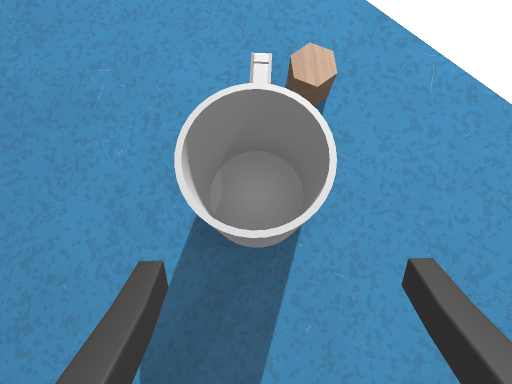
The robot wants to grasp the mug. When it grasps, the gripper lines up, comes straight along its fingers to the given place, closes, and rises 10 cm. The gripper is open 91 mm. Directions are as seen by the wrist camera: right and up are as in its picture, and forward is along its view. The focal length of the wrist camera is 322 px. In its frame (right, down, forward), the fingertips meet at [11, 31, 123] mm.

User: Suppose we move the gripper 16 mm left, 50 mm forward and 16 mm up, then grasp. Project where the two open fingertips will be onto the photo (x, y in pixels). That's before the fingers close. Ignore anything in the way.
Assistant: [162, 222] and [331, 220]

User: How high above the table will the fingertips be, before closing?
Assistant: 77 mm

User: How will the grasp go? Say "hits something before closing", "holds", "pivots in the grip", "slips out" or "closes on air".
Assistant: slips out

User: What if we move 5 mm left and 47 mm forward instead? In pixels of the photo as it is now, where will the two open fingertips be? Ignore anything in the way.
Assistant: [181, 252] and [353, 250]

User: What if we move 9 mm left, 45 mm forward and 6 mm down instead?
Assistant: [173, 263] and [347, 262]
